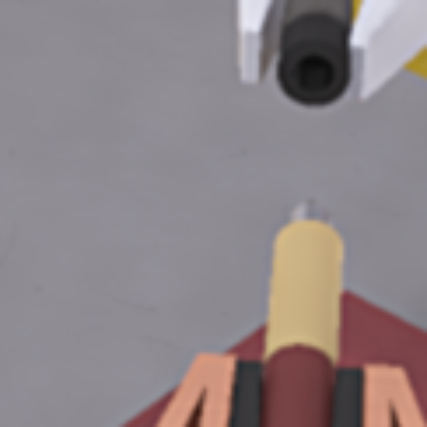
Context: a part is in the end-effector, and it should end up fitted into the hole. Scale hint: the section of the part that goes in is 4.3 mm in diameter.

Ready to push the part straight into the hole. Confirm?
No. Move the part 1 mm left and 1 mm towards the camera. Then slide it straight in.
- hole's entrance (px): (313, 73)
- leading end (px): (311, 213)
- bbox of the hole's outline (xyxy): [292, 54, 334, 92]
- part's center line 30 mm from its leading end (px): (296, 413)
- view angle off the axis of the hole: 28°
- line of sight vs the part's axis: 34°
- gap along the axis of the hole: 28 mm
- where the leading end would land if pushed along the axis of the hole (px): (320, 80)
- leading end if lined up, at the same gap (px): (303, 206)
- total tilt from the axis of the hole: 0°
